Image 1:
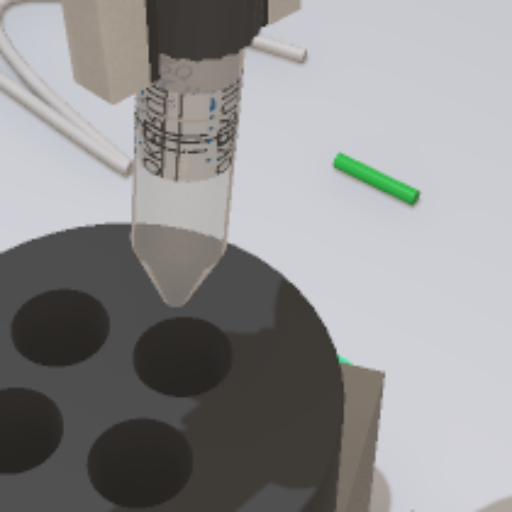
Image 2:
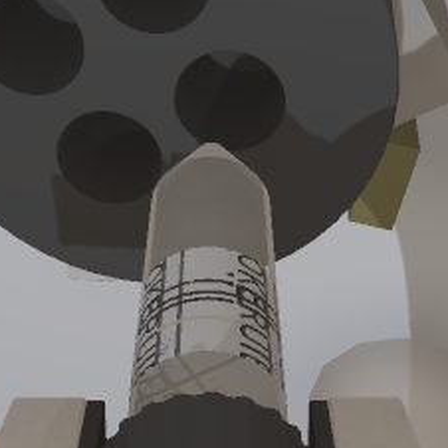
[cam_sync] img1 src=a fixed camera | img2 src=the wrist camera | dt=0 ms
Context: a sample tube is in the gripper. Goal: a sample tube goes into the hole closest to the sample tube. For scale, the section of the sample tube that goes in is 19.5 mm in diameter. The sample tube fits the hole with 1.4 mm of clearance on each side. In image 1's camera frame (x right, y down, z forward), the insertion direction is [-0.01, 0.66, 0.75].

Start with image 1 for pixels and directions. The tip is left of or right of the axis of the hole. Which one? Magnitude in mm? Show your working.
Tip at (175, 298), hole at (182, 356)
Gap along the axis ≈ 21.0 mm
Pushed straight in, it lands at (178, 358)
Its miss has a component of 4.5 px left
Scale that way ≈ 4.52 px/mm
Offset = 4.5 / 4.52 = 1.0 mm
Answer: 1.0 mm left
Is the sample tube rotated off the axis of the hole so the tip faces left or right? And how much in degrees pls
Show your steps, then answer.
Tip at (175, 298)
50 mm back along its center line: (186, 115)
If it were straight, that would be at (165, 128)
The difference has a component of 21.9 px right
At about 5.36 px/mm, that's 21.9 / 5.36 = 4.1 mm
Its tail end leans asin(4.1 / 50) = 5° that way, so its tip points left
Answer: 5 deg left
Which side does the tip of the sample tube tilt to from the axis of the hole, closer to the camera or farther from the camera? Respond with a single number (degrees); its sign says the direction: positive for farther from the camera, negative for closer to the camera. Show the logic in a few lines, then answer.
Tip at (175, 298)
50 mm back along its center line: (186, 115)
If it were straight, that would be at (165, 128)
The difference has a component of 12.7 px farther from the camera
At about 3.73 px/mm, that's 12.7 / 3.73 = 3.4 mm
Its tail end leans asin(3.4 / 50) = 4° that way, so its tip points closer to the camera
Answer: -4
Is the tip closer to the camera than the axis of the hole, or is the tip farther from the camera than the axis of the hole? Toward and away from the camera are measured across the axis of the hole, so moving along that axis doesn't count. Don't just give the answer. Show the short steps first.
Image 1: tip at (175, 298), hole at (182, 356)
Image 2: tip at (211, 154), hole at (229, 101)
Let g be the gap along the axis, d the offset away from image 1's camera, and s the offset to the right in image 1
s ≈ -1.0 mm
In image 1 it looks 12.2 mm out along the axis: 0.6 g + 0.8 d = 12.2
In image 2 it looks 9.8 mm out along the axis: 0.46 g - 0.78 d + 0.43 s = 9.8
Solving: g = 21.2 mm, d = -0.6 mm
Answer: Closer
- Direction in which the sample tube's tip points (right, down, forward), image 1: [-0.09, 0.71, 0.70]
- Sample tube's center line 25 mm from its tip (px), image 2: (210, 234)
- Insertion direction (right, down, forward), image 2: [0.11, -0.50, 0.86]
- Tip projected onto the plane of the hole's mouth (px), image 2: (223, 101)
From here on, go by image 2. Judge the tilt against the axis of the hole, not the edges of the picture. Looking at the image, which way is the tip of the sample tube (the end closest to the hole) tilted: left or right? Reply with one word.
left
